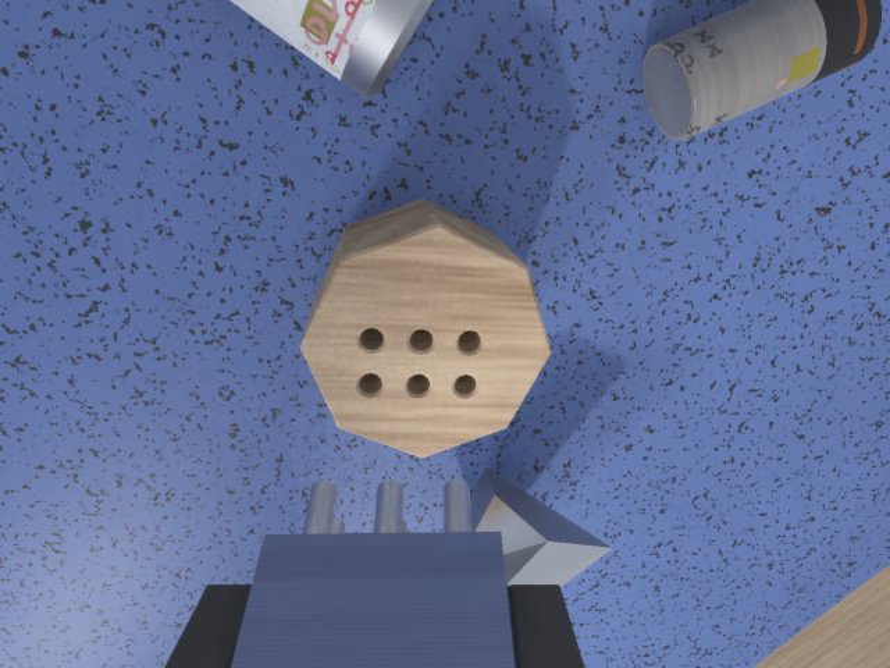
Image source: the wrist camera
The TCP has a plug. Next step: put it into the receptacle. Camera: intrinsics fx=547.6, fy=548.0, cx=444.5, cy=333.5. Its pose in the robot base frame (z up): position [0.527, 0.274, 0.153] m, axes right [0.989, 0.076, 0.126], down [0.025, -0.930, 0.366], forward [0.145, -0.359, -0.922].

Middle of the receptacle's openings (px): (420, 363)
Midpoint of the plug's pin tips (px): (392, 506)
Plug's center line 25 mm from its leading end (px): (383, 650)
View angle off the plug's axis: 58 degrees
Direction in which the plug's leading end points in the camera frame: [-0.02, -0.64, 0.76]
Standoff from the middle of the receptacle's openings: 38 mm
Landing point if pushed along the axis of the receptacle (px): (386, 407)

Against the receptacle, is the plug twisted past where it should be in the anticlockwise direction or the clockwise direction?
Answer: anticlockwise

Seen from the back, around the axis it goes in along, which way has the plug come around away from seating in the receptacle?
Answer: Counterclockwise

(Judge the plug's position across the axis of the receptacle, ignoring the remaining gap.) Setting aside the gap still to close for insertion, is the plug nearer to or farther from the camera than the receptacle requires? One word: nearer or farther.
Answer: farther

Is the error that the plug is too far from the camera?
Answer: Yes

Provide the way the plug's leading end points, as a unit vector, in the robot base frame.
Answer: [0.08, 0.32, -0.94]

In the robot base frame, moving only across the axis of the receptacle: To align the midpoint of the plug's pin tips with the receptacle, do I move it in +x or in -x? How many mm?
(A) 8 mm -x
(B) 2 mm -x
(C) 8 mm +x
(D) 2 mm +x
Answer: C

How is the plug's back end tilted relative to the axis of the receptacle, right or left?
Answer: Left

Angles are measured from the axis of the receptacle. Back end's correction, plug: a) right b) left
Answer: a

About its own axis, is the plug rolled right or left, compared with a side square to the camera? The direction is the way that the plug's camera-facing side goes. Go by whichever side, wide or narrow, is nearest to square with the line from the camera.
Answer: Left

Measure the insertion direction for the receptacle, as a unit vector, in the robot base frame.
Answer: [0.00, 0.00, -1.00]

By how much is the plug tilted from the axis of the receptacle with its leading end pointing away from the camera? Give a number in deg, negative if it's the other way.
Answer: -18

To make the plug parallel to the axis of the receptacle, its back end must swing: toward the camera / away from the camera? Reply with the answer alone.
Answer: Toward

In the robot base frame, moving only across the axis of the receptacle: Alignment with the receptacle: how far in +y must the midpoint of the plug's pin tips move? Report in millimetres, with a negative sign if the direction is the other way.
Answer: 12

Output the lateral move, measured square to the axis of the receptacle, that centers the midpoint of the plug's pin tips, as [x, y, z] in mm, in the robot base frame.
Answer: [7.7, 12.3, 0.0]
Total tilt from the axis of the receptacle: 19 degrees
